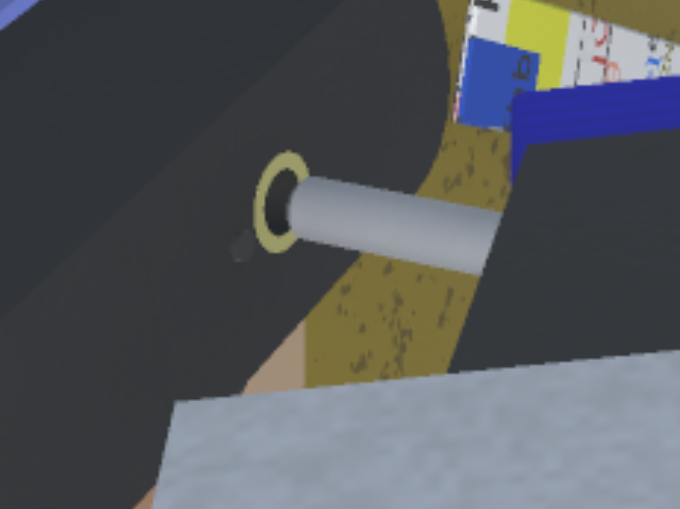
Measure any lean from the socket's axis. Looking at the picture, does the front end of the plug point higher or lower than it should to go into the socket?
higher
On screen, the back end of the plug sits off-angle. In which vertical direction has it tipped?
Down
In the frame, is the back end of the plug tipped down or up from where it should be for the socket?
down
